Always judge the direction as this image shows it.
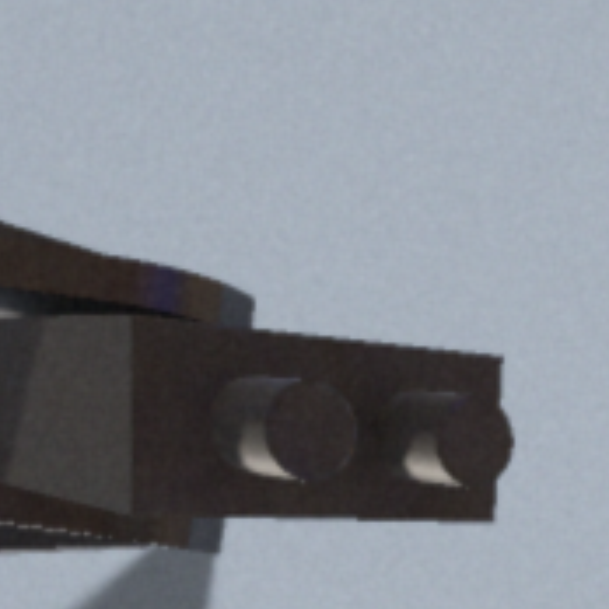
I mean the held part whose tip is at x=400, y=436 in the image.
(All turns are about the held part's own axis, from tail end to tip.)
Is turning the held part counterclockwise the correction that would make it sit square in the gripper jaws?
no
